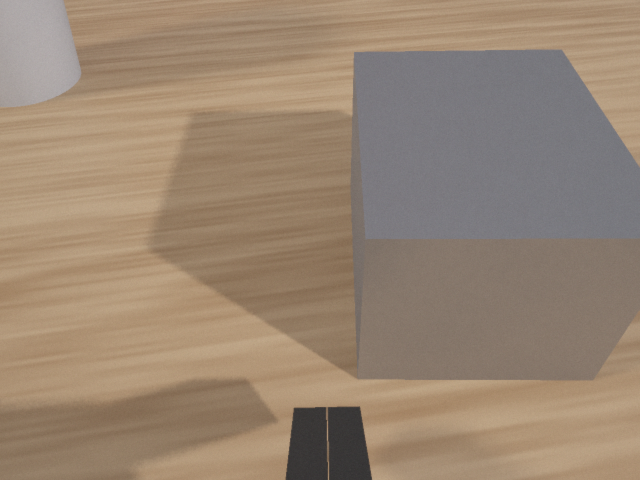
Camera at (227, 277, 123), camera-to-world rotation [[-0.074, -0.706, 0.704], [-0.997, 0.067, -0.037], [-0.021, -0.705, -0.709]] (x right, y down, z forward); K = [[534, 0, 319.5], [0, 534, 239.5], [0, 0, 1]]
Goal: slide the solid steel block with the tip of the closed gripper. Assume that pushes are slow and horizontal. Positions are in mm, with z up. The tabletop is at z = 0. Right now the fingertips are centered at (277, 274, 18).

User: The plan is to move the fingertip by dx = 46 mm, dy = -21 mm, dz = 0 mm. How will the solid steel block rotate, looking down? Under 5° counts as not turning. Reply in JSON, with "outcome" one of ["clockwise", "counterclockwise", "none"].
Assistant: {"outcome": "clockwise"}

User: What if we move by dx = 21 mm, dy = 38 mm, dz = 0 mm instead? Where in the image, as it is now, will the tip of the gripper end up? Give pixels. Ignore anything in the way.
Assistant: (153, 351)

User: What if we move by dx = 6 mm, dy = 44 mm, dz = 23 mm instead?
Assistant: (78, 355)
